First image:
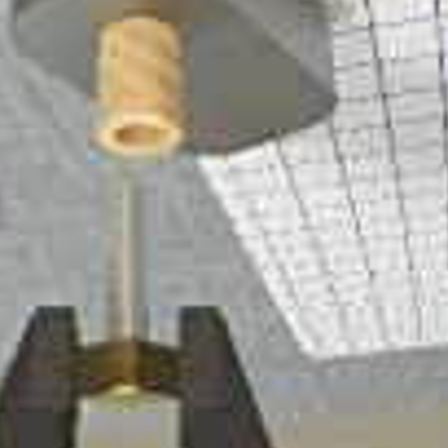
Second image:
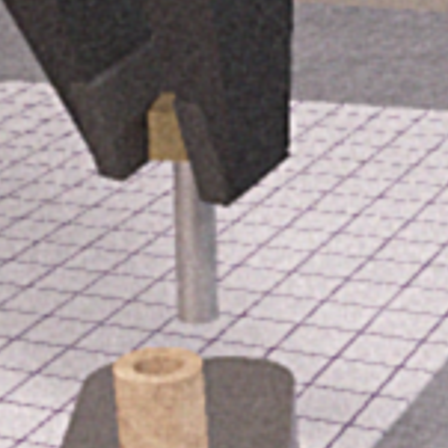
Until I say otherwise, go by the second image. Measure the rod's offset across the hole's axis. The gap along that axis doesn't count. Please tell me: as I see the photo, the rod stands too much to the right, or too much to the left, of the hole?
Too much to the right

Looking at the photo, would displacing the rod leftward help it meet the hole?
Yes

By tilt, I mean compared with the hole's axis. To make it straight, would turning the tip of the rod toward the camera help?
No

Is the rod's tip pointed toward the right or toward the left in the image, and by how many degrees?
Toward the left, 3°

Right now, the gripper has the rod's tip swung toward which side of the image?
Left

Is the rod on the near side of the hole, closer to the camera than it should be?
No
